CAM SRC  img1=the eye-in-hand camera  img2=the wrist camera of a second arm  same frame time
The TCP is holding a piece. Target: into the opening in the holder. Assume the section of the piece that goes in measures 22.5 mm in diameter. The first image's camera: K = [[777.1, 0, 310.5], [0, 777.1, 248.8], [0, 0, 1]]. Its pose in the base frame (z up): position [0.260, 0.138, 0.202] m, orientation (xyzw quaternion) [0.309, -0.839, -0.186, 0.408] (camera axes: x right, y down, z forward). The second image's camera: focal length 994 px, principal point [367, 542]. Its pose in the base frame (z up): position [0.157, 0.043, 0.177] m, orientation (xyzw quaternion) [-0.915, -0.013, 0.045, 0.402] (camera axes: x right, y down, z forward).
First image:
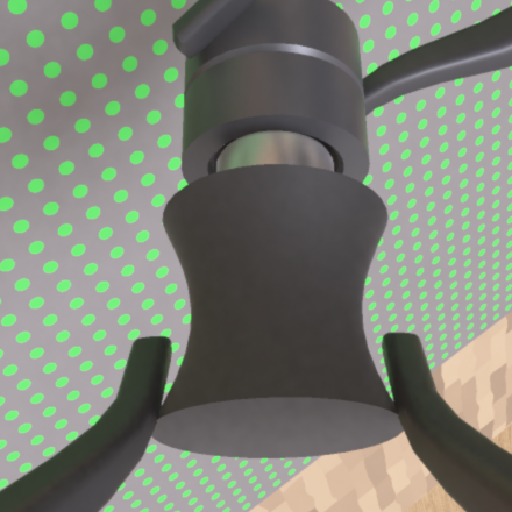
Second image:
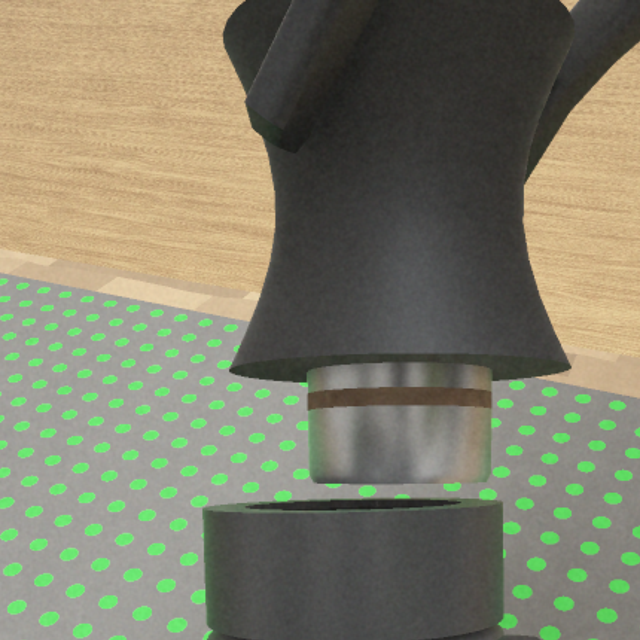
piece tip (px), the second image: [399, 482]
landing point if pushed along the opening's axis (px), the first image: [274, 150]
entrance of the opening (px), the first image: [276, 170]
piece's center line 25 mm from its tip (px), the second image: [398, 276]
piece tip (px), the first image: [275, 163]
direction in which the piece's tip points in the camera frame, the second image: [0.01, 1.00, 0.08]
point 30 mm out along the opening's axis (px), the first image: [279, 307]
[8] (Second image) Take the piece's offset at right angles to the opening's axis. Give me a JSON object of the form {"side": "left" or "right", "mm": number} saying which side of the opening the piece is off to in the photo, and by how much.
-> {"side": "right", "mm": 6.0}
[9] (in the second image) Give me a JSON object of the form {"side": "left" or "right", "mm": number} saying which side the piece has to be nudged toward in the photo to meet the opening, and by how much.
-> {"side": "left", "mm": 6.0}
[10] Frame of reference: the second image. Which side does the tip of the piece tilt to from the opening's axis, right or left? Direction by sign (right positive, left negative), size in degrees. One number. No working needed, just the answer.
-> -1
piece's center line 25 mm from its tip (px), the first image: [276, 281]
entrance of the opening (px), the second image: [352, 504]
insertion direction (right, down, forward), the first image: [-0.04, -0.90, 0.44]
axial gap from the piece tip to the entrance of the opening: 2.8 mm
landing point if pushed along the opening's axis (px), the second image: [400, 504]
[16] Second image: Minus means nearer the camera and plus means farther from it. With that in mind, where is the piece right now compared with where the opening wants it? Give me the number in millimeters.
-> -4.0 mm
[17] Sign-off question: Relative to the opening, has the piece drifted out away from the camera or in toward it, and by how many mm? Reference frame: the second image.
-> In toward the camera, 4.0 mm
